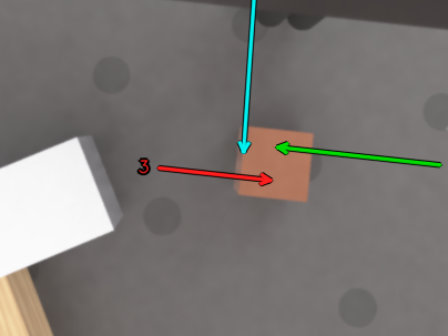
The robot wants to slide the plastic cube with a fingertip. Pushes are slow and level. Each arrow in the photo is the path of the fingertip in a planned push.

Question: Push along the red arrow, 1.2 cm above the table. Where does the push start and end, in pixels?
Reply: From [159, 168] to [270, 180]

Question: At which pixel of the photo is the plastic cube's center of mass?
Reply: [271, 161]

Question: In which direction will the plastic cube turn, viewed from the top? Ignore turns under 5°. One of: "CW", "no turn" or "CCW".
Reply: CCW
